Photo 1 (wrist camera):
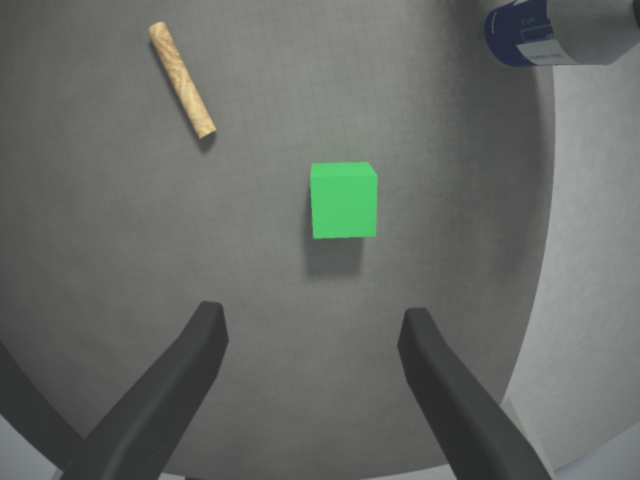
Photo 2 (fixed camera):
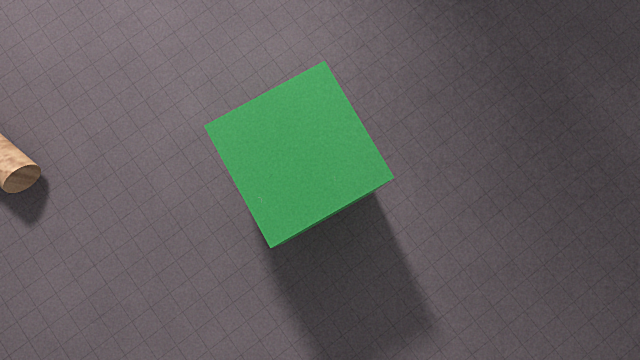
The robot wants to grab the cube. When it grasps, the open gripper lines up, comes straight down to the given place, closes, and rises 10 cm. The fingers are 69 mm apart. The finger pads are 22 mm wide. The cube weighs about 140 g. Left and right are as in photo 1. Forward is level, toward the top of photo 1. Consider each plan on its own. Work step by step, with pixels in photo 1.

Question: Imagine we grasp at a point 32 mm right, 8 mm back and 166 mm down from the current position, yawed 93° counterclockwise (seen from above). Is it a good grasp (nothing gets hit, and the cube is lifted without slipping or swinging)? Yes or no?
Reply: Open fingertips: (355, 166) and (353, 241)
Their height above the table: 39 mm
Way in: clear.
The fingers overlap it by 15 mm from their tips.
Width at the pads: 53 mm
Once gripped, the pads press on it head-on.
Weight: about 140 g
Center of mass: (342, 197), 10 mm horizontally from the middle of where it's gripped
The pads can hold that.
Answer: Yes

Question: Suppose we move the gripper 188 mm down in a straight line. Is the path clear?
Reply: Path of the gripper's tip: (313, 329) to (317, 189)
Height above the table: 204 mm to 17 mm
After 152 mm, a finger hits the cube at (362, 190).
Answer: No.

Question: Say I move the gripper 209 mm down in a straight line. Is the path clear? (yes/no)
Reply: Path of the gripper's tip: (313, 329) to (317, 183)
Height above the table: 204 mm to -5 mm
After 153 mm, a finger hits the cube at (362, 190).
Answer: no
